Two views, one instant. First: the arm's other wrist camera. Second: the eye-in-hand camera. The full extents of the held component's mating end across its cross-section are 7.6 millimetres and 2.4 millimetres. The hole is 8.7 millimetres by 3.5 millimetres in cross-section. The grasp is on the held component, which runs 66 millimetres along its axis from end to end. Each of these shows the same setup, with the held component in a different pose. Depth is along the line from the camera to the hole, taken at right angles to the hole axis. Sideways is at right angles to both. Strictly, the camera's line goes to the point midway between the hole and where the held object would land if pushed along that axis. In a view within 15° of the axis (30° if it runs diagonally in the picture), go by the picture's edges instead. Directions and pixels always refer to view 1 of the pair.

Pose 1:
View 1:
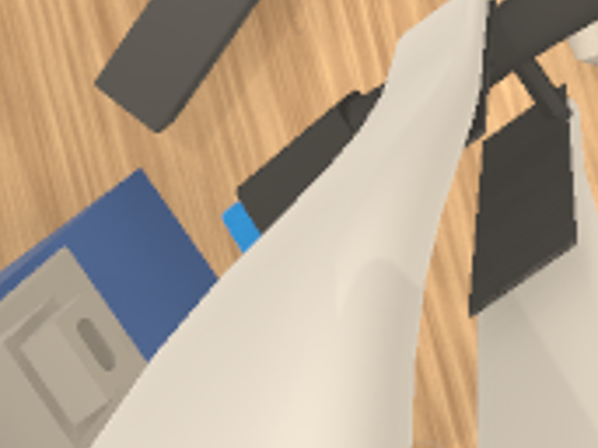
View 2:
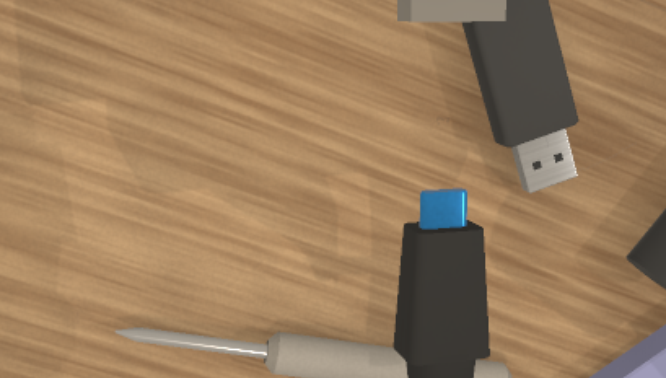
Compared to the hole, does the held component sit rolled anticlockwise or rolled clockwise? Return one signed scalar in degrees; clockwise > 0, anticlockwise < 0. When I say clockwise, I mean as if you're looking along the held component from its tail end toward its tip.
+5.9
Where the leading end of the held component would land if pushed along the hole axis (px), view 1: (107, 328)

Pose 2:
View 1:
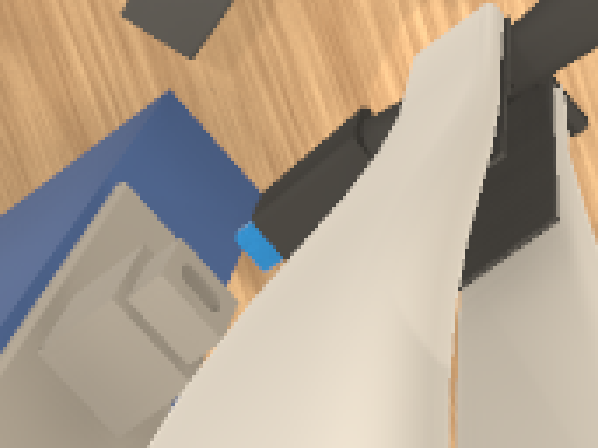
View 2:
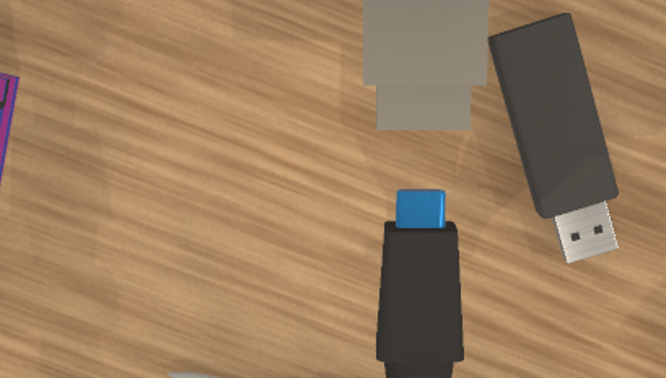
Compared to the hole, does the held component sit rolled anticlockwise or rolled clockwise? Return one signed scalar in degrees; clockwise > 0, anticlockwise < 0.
0.0
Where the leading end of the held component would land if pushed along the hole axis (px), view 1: (201, 287)

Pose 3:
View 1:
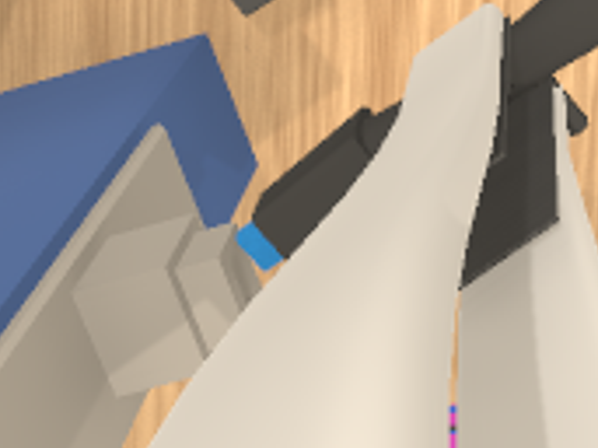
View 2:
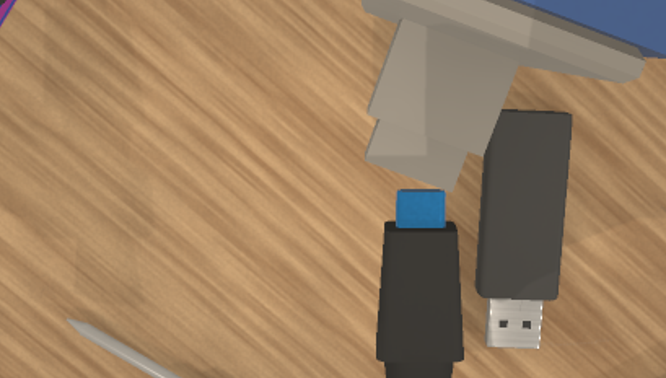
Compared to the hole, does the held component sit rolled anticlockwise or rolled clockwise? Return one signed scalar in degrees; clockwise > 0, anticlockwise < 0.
0.0
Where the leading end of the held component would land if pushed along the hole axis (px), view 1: (238, 255)
